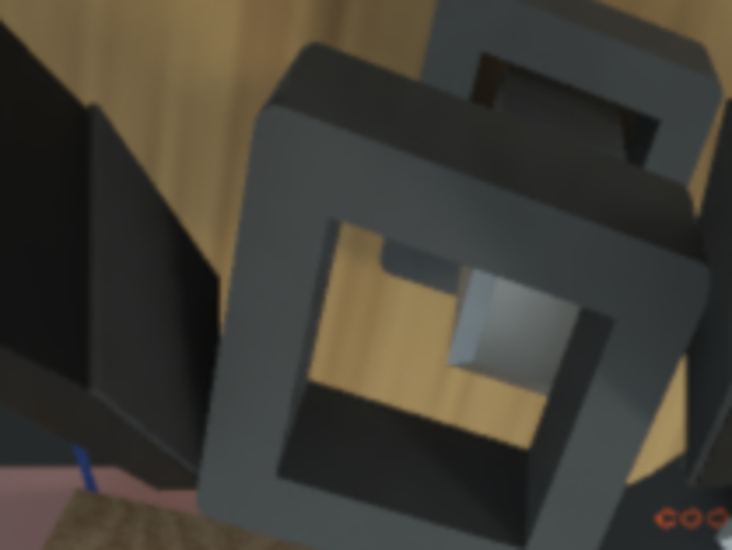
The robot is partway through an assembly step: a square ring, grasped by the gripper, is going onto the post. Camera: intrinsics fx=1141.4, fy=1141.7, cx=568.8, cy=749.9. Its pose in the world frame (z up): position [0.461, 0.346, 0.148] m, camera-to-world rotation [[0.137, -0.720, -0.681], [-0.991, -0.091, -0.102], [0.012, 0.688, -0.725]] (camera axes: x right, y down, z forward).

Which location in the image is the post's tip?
(541, 327)
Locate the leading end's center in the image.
(451, 309)
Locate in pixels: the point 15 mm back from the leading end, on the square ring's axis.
(439, 391)
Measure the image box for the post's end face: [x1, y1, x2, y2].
[472, 255, 613, 394]
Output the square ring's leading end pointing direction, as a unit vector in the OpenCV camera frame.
[-0.01, -0.69, 0.73]
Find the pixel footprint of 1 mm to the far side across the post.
11.2
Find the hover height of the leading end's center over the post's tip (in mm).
2.8 mm
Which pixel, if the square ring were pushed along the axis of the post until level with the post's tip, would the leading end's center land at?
(453, 295)
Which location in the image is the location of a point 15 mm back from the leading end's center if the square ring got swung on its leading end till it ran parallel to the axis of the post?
(439, 391)
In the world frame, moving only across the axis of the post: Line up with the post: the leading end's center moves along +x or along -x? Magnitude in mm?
-x, 1.8 mm
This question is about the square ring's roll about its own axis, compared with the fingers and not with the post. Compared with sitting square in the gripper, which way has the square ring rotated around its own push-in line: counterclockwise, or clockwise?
It has rotated clockwise, by 20 degrees.
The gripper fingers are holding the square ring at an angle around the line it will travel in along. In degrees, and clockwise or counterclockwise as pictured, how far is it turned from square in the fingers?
20 degrees, clockwise
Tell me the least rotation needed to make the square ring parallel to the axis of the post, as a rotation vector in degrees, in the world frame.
[0, 0, 0]
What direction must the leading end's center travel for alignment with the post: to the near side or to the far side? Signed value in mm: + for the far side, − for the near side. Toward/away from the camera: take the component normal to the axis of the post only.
1.9
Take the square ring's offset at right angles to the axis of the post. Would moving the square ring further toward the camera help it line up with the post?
No
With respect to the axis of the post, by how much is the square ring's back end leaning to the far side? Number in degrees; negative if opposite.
0
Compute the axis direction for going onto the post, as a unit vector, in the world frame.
[0.00, 0.00, -1.00]
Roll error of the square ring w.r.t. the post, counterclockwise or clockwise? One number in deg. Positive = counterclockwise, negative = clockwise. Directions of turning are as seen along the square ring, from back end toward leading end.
-1
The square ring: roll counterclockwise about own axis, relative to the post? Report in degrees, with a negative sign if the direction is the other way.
-1
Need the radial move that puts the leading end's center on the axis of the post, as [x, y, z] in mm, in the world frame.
[-1.8, -7.8, 0.0]
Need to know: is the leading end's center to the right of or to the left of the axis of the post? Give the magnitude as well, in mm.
left, 7.7 mm
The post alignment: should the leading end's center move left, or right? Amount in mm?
right, 7.7 mm
